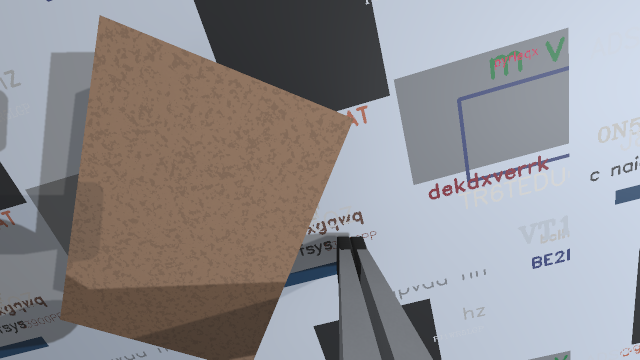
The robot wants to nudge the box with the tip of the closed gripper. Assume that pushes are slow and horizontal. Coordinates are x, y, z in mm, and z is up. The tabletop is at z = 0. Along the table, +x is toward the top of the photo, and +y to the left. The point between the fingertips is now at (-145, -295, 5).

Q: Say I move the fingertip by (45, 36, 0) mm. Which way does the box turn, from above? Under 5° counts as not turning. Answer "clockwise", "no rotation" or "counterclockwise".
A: counterclockwise
